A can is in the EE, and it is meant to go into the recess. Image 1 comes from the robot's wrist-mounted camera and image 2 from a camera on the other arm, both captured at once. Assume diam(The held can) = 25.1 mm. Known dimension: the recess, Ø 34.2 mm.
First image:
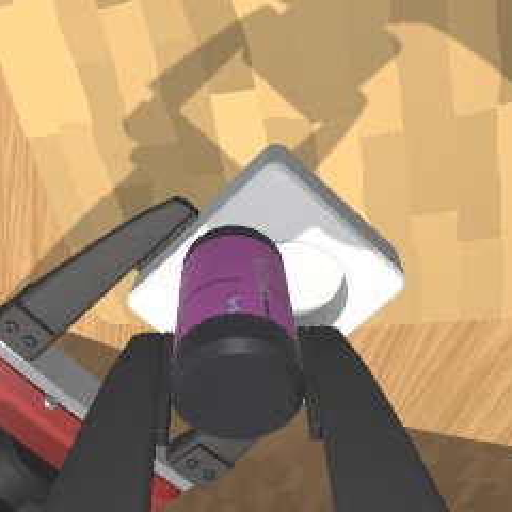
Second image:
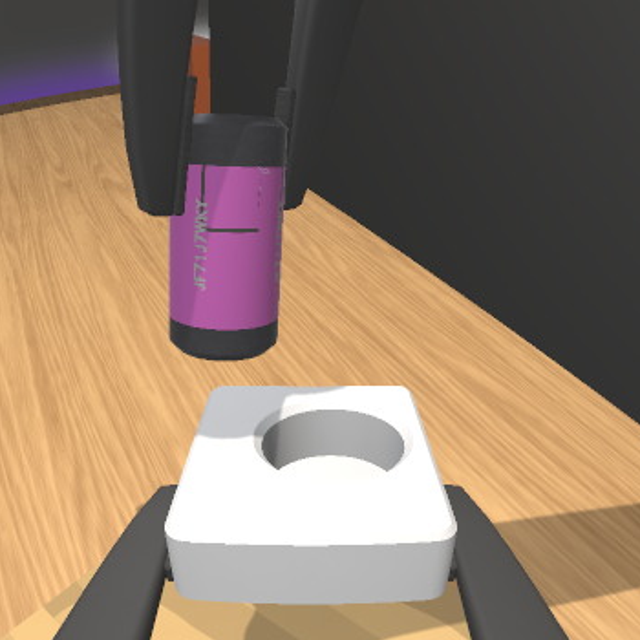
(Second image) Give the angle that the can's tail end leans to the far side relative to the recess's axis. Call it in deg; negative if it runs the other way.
3
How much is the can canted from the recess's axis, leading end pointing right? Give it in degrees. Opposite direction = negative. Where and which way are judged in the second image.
-3
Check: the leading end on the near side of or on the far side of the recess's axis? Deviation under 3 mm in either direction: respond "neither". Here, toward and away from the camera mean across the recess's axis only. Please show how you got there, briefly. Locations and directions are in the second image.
The second image: leading end at (223, 345), recess at (333, 436)
The first image: leading end at (233, 267), recess at (289, 298)
Let g be the gap along the axis, d the offset away from the second image's camera, and s the offset to the right in the second image
s ≈ -25.3 mm
In the second image it looks 20.3 mm out along the axis: 0.85 g + 0.52 d + 0.06 s = 20.3
In the first image it looks -8.1 mm out along the axis: 0.52 g - 0.63 d + 0.58 s = -8.1
Solving: g = 21.3 mm, d = 7.1 mm
Answer: Far side
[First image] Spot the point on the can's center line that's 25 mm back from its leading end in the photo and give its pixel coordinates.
(235, 321)
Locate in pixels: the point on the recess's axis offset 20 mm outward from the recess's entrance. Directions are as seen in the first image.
(290, 336)
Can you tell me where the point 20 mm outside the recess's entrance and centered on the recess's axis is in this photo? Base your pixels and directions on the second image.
(334, 359)
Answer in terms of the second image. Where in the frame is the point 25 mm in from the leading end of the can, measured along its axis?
(225, 238)
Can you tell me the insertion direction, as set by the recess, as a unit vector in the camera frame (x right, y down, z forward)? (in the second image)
[0.00, 0.96, 0.27]
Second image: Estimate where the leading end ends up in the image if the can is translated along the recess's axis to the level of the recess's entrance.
(228, 423)
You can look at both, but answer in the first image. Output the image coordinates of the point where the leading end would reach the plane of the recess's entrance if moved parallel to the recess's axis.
(237, 231)
